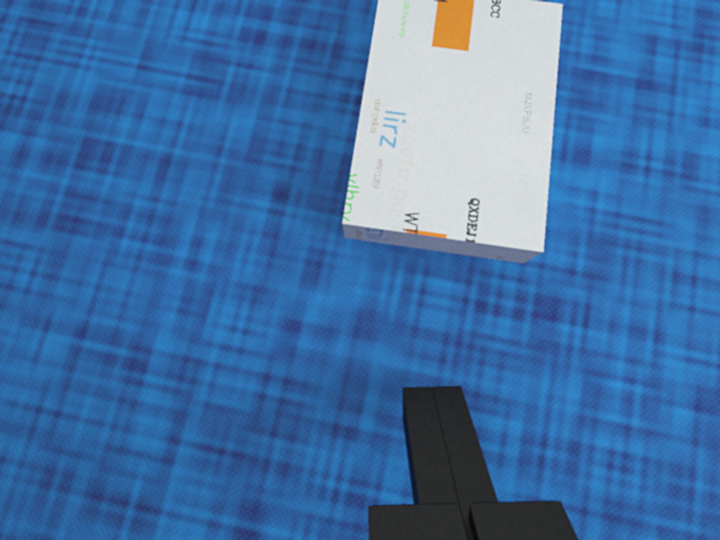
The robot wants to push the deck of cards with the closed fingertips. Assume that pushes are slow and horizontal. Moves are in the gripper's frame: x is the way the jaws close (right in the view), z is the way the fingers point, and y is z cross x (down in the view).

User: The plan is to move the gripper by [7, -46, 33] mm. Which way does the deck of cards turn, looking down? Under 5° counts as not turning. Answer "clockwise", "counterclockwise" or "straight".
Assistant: straight

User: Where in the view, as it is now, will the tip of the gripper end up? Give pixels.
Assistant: [443, 213]

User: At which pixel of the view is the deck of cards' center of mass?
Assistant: [452, 122]

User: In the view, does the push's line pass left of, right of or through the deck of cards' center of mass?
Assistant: Through it
